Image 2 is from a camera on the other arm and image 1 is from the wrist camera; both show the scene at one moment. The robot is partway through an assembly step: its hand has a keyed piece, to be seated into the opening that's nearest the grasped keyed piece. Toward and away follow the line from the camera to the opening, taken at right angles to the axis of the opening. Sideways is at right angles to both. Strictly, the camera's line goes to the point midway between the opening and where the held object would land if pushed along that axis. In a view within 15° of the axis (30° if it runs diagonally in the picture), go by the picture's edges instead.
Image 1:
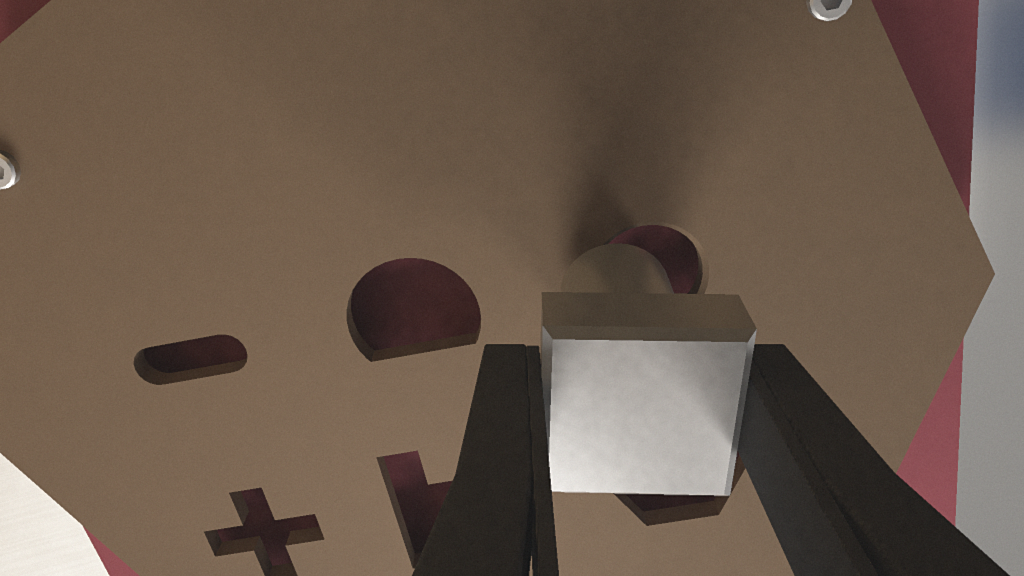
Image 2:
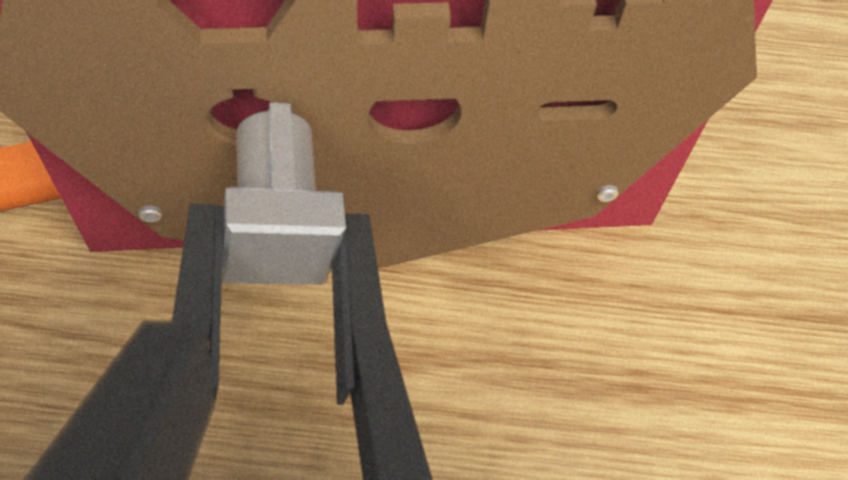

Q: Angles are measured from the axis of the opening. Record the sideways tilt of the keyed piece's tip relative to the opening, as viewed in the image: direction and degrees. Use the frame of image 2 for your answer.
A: Left, 2°
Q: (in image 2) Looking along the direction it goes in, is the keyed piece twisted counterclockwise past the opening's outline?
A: No.
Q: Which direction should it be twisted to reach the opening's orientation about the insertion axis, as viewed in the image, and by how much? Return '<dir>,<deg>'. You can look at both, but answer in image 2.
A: counterclockwise,11
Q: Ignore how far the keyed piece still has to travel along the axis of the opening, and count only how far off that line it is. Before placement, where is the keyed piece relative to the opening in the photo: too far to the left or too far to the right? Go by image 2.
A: It's too far to the right.
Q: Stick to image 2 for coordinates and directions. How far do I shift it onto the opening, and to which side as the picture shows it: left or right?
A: 5.3 mm to the left
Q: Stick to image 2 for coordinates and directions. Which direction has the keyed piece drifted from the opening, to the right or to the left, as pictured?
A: It has drifted to the right.
